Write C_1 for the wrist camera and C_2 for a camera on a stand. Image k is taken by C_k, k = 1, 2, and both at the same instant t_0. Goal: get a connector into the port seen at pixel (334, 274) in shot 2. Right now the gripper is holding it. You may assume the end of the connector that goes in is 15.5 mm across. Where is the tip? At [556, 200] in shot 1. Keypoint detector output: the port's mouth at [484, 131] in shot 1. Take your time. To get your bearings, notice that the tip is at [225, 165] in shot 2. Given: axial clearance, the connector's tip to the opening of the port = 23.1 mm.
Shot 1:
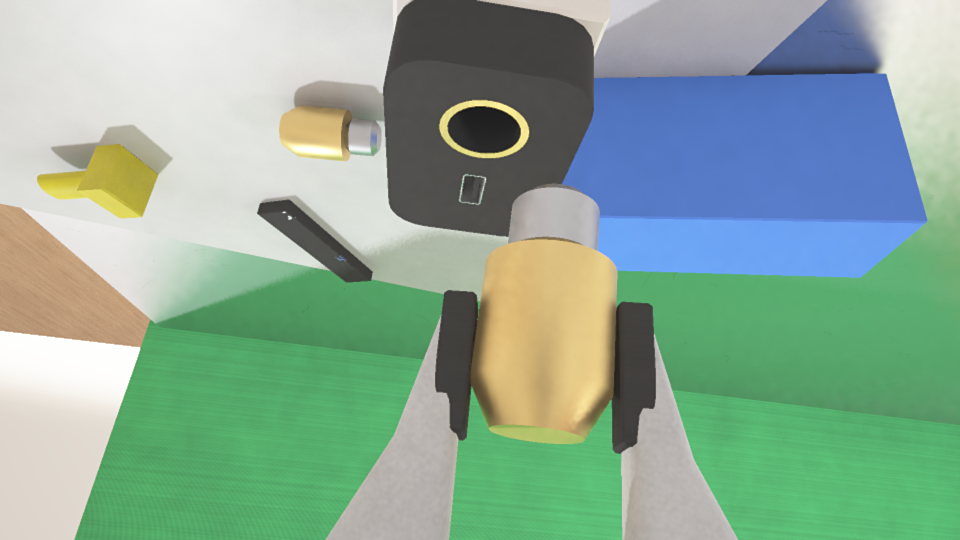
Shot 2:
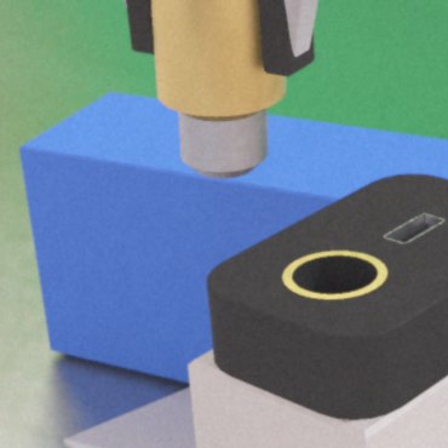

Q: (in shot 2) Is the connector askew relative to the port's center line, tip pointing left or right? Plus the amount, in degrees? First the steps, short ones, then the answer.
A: Tip at [225, 165]
20 mm back along its center line: [220, 58]
If it were straight, that would be at [215, 57]
The difference has a component of 4.4 px right
At about 5.84 px/mm, that's 4.4 / 5.84 = 0.8 mm
Its tail end leans asin(0.8 / 20) = 2° that way, so its tip points left
Answer: left, 2 deg
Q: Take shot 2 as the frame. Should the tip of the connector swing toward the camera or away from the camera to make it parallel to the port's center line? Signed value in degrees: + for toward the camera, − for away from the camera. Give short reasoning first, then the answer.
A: Tip at [225, 165]
20 mm back along its center line: [220, 58]
If it were straight, that would be at [215, 57]
The difference has a component of 1.0 px toward the camera
At about 1.94 px/mm, that's 1.0 / 1.94 = 0.5 mm
Its tail end leans asin(0.5 / 20) = 1° that way, so its tip points away from the camera
Answer: 1
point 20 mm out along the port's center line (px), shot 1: [476, 211]
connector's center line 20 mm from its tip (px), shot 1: [547, 303]
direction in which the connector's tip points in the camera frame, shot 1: [0.13, -0.90, 0.41]
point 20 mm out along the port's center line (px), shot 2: [329, 174]
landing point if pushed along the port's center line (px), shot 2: [234, 281]
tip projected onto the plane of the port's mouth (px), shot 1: [559, 100]
